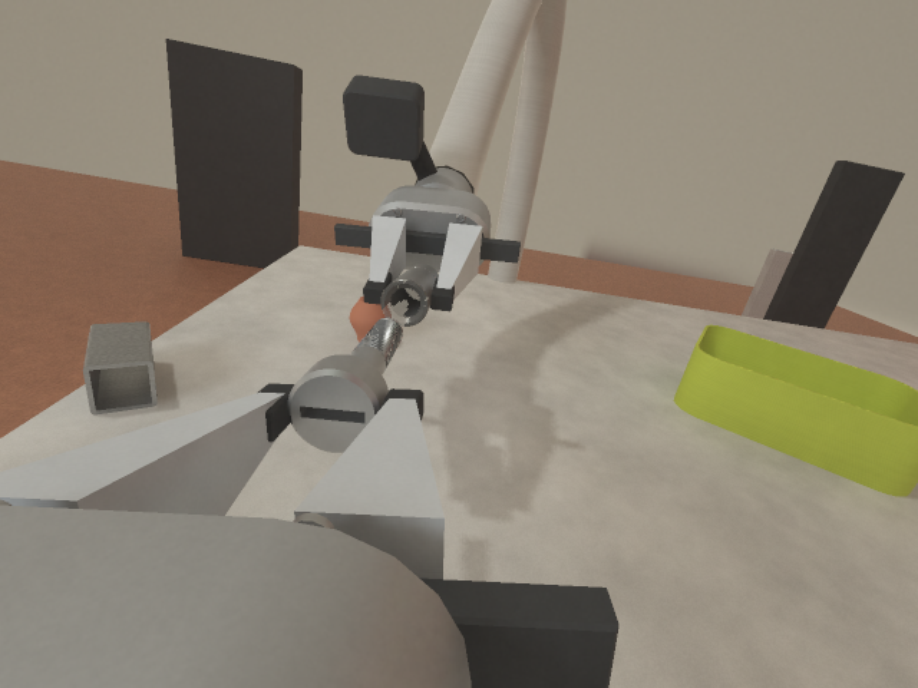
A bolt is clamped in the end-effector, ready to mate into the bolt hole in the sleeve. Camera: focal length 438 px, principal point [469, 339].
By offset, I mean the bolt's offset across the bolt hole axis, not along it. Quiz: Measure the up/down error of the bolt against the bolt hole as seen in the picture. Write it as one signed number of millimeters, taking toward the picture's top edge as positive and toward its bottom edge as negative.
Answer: -8 mm
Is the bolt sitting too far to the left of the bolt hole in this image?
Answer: Yes
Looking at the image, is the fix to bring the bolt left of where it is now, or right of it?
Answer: The fix is to bring it right.
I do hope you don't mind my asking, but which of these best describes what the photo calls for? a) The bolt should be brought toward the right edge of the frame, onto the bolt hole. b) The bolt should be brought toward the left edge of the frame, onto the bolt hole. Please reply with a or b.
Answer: a
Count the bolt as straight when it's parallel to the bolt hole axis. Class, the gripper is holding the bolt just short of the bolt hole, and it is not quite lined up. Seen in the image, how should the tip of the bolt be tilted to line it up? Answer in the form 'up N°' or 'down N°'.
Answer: down 2.1°
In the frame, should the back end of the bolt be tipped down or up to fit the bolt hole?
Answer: up
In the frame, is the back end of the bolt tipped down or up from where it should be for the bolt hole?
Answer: down
